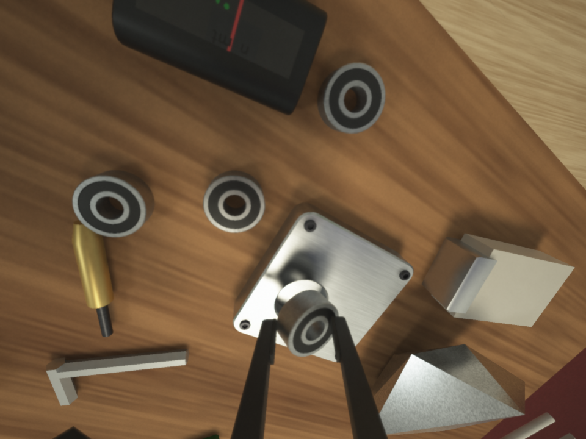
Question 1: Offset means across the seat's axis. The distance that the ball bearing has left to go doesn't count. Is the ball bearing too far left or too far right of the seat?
left
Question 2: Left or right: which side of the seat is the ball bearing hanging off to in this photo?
left
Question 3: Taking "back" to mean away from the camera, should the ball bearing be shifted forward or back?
back
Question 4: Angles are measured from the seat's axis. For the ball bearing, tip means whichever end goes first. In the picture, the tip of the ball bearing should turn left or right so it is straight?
right
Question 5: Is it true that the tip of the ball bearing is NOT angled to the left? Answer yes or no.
no
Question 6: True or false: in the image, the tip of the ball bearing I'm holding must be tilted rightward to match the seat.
True
